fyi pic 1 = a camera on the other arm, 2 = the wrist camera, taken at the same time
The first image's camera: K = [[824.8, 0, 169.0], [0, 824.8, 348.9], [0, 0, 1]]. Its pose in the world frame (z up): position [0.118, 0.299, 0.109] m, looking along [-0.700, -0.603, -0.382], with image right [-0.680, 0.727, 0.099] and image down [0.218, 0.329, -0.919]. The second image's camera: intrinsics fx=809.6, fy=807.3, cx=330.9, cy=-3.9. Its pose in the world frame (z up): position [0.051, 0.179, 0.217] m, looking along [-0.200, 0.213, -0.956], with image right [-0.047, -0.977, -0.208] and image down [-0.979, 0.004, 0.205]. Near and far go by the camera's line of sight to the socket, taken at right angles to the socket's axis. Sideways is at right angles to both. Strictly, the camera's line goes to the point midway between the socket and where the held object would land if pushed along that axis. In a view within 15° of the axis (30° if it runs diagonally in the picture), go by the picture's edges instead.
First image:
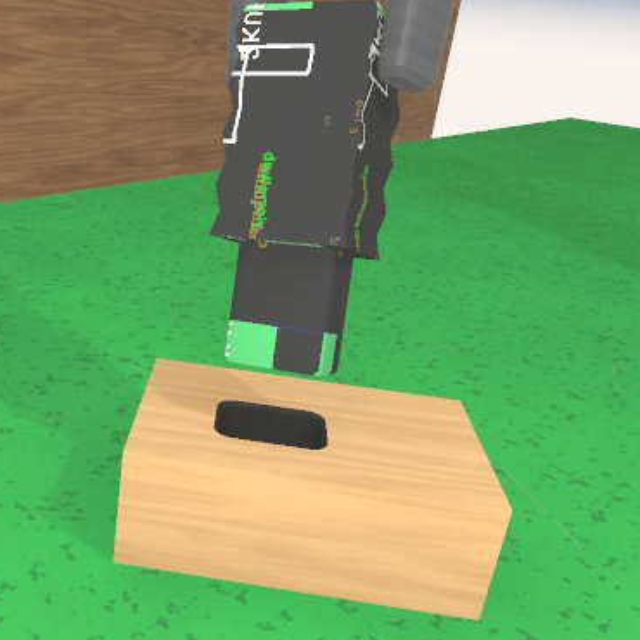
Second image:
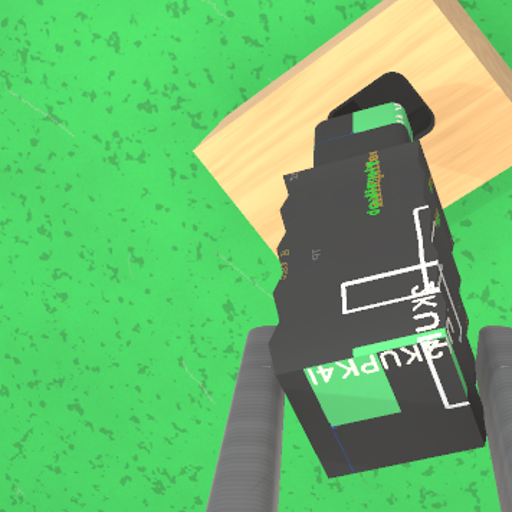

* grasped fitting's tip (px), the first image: (280, 367)
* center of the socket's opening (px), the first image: (270, 423)
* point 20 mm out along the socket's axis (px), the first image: (284, 340)
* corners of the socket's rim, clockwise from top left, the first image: (222, 400), (320, 414), (324, 449), (217, 433)
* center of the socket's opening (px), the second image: (380, 121)
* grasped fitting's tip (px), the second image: (365, 136)
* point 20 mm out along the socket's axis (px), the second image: (366, 152)
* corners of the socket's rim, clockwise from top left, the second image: (325, 119), (395, 70), (436, 123), (365, 170)
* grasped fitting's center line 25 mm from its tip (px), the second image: (370, 208)
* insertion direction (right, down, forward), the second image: [0.21, -0.21, 0.96]
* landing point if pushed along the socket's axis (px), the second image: (375, 115)
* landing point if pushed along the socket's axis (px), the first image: (270, 427)
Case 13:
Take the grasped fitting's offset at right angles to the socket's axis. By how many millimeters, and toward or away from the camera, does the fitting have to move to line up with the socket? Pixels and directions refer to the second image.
1.0 mm away from the camera.
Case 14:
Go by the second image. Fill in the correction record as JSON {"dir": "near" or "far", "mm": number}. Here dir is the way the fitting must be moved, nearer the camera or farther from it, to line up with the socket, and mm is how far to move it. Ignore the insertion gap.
{"dir": "far", "mm": 1.0}
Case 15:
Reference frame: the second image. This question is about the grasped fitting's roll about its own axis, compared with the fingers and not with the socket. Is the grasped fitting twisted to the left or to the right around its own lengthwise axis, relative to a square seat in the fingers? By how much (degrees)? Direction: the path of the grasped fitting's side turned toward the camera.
18° left
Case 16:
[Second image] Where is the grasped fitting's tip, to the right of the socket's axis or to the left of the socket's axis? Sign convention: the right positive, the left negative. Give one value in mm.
-1.7
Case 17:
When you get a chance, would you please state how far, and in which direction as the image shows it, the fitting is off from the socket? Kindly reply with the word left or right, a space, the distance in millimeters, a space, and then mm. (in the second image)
left 1.7 mm
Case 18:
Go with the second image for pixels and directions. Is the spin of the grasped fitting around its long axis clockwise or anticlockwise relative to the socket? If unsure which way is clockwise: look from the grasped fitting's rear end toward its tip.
clockwise
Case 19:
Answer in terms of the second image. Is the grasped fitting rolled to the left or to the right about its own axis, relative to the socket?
right
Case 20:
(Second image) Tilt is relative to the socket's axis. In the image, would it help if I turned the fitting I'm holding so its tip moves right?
Yes
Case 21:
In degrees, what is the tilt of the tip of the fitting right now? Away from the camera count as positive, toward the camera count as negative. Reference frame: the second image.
-9°
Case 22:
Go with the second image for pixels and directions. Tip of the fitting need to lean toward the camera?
No
